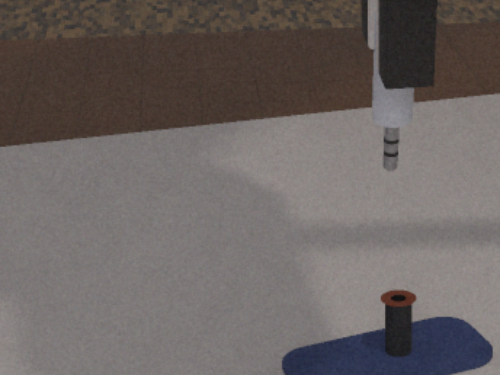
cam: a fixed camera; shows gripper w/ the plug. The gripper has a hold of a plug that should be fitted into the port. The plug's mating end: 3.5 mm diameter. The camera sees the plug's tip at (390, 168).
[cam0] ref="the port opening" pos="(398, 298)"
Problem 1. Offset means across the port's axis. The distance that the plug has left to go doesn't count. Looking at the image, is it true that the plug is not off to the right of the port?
Yes

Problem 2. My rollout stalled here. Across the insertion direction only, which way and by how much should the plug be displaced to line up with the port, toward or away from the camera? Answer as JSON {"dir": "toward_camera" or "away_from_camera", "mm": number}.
{"dir": "away_from_camera", "mm": 2.6}

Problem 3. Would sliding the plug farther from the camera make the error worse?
No

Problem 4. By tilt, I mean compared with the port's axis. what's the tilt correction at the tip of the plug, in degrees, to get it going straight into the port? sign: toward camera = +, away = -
+10.6°

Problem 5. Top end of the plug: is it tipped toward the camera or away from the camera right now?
toward

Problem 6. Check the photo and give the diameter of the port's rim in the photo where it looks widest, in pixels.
15

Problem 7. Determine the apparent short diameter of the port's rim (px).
7

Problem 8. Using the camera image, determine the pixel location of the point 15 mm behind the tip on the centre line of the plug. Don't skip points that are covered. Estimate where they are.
(392, 113)

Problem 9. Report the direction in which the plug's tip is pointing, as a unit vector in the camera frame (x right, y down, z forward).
[-0.07, 0.83, 0.56]

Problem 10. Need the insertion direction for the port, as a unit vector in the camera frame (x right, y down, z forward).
[-0.02, 0.92, 0.40]

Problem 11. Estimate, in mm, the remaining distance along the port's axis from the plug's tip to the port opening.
36.2 mm

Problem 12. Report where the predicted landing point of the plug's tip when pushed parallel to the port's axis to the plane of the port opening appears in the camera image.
(390, 303)

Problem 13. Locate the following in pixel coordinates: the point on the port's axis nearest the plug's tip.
(398, 164)

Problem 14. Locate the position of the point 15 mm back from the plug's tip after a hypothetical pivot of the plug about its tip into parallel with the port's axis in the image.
(390, 108)

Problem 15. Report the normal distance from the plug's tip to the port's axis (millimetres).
3.3
